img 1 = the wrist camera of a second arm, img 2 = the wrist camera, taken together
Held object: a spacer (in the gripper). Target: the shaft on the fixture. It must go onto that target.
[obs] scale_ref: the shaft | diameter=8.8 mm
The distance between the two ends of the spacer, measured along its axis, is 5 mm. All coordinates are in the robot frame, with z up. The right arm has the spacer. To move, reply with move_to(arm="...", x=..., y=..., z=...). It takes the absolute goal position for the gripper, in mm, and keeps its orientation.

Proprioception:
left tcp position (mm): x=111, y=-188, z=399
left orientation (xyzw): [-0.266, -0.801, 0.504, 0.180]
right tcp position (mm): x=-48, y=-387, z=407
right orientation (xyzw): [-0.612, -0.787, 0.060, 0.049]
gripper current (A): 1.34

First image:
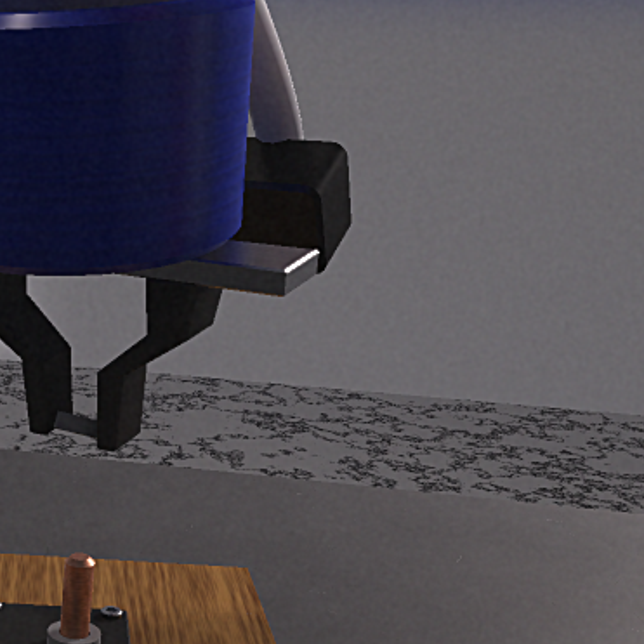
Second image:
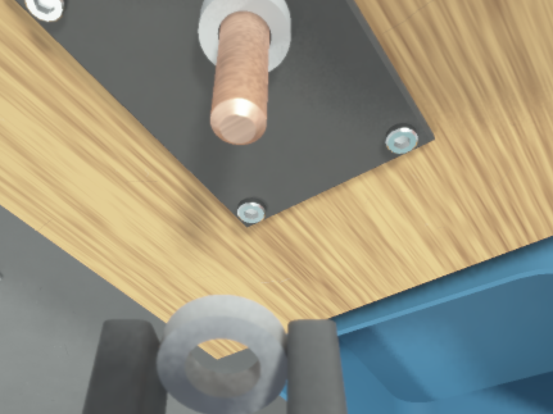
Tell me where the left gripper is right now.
x=111, y=-188, z=399

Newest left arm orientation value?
[-0.266, -0.801, 0.504, 0.180]
